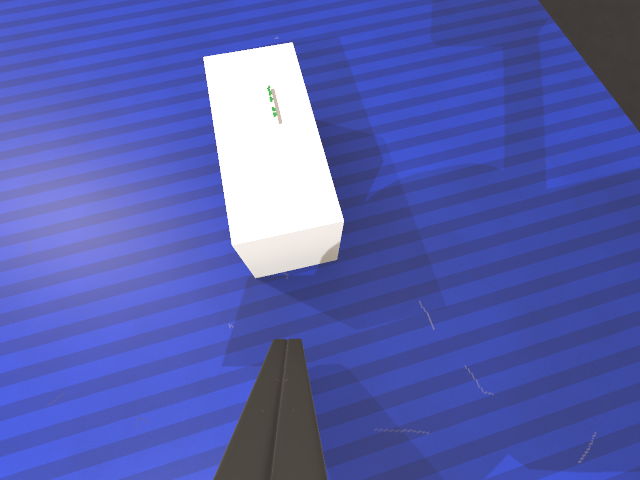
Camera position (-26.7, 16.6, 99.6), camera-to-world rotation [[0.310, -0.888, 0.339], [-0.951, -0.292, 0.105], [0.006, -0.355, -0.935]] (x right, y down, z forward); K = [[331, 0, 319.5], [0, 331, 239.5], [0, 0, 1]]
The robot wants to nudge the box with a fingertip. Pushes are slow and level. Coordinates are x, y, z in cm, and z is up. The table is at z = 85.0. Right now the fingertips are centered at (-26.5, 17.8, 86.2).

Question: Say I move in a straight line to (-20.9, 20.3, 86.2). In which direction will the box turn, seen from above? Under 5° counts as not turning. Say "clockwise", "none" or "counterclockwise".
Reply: none
